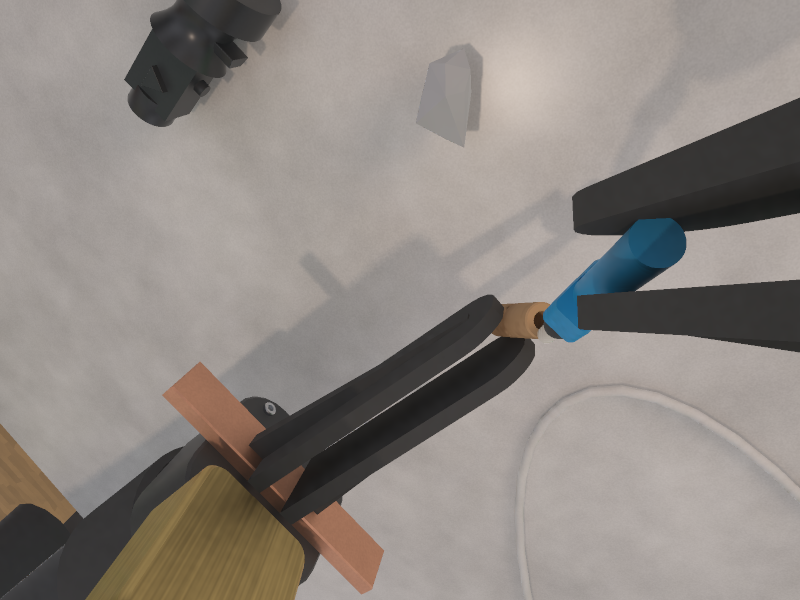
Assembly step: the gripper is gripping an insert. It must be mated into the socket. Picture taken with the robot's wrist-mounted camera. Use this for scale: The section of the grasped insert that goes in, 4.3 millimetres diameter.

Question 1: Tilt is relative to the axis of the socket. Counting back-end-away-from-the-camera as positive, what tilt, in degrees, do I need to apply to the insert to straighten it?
20 degrees
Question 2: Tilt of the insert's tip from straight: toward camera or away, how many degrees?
Away, 20°
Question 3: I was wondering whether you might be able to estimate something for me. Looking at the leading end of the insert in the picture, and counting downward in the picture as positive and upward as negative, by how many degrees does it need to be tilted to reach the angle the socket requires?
-10°
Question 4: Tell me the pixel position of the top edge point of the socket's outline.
(542, 311)
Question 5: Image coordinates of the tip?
(546, 334)
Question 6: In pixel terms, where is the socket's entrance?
(542, 320)
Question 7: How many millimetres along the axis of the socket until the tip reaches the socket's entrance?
0.9 mm
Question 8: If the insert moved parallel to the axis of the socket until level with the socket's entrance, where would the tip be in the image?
(544, 334)
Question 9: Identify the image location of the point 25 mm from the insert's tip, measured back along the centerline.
(569, 314)
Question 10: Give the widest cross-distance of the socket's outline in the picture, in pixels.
19
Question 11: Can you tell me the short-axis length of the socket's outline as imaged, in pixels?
17
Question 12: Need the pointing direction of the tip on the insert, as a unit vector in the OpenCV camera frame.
[0.07, 0.22, 0.97]
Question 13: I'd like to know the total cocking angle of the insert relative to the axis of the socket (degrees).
22
